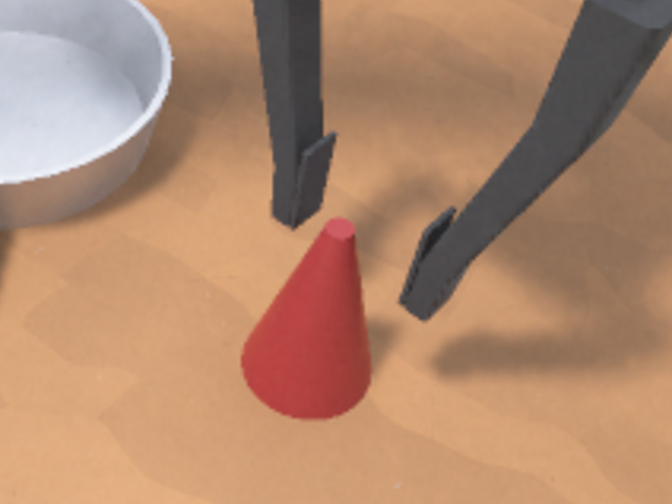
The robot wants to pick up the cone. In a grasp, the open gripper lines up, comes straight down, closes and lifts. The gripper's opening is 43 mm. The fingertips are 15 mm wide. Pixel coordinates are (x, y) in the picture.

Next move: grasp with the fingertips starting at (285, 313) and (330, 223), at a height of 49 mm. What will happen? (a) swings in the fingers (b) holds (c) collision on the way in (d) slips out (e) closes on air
b
